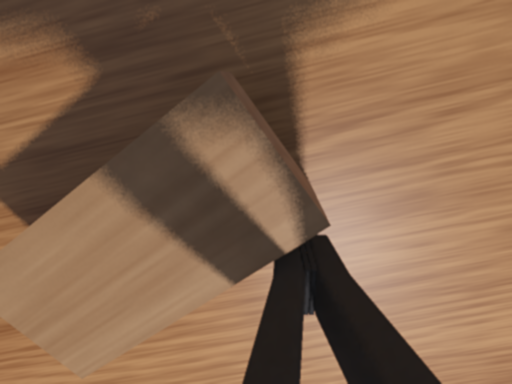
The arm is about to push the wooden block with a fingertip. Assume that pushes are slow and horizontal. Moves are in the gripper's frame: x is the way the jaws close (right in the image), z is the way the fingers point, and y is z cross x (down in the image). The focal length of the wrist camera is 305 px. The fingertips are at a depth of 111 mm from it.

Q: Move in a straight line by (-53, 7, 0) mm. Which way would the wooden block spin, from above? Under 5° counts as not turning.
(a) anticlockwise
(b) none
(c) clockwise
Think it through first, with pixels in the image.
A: The push goes from (301, 255) to (157, 274).
In the image, it goes mostly left.
The center of mass is at (155, 228). Projected to the push's height, it's at (158, 223).
The push's line passes below the center of mass.
Pushing left, below the center of mass, turns it clockwise.
Answer: c
